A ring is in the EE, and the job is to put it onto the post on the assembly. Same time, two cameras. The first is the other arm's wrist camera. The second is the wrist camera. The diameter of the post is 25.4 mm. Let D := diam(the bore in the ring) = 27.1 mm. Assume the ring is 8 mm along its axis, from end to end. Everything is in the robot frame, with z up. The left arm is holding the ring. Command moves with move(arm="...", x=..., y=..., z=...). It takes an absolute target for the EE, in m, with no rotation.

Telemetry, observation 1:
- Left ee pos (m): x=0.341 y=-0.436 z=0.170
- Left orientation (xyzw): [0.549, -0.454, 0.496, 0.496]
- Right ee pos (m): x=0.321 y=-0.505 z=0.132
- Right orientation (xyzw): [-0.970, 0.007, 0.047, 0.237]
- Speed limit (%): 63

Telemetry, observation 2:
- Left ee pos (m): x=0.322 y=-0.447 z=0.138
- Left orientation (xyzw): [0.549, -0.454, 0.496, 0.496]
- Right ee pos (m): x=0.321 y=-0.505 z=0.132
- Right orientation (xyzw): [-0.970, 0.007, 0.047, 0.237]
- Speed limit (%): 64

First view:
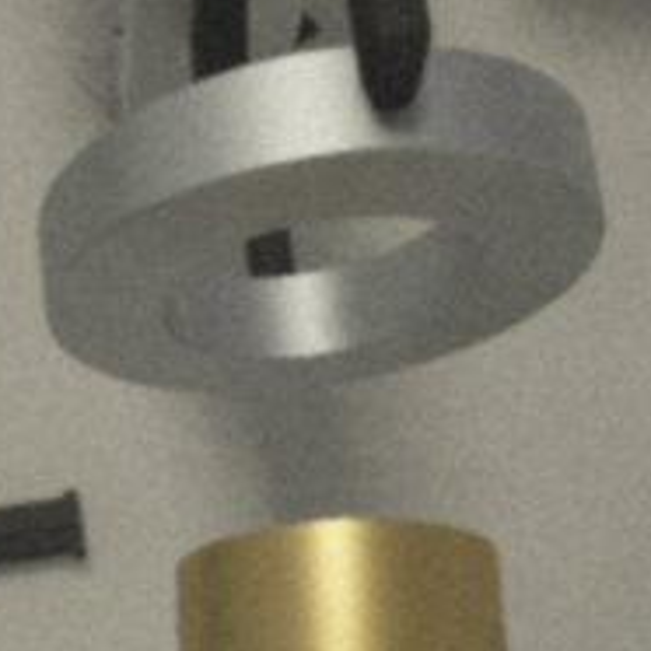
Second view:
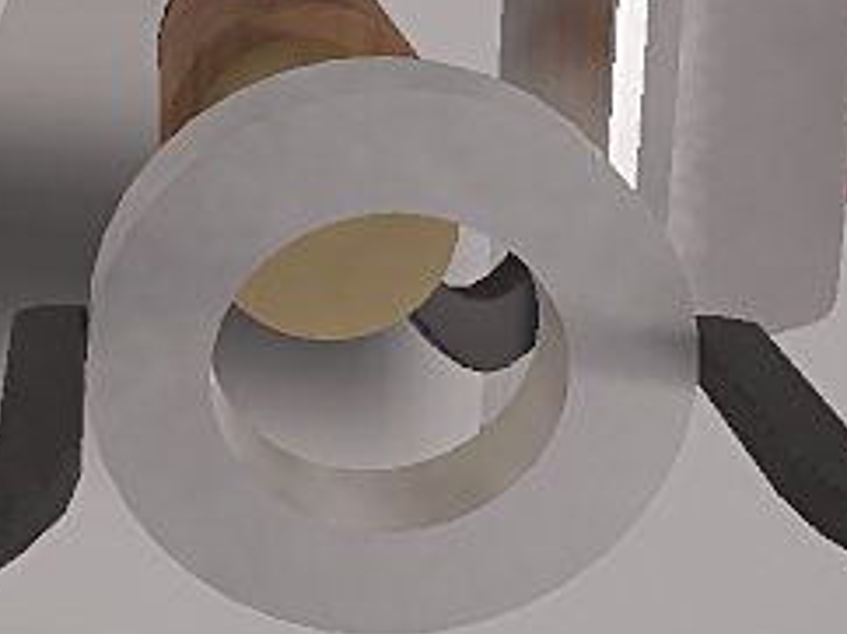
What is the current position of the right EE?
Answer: x=0.321 y=-0.505 z=0.132
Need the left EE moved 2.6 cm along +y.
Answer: move(arm="left", x=0.322, y=-0.421, z=0.138)
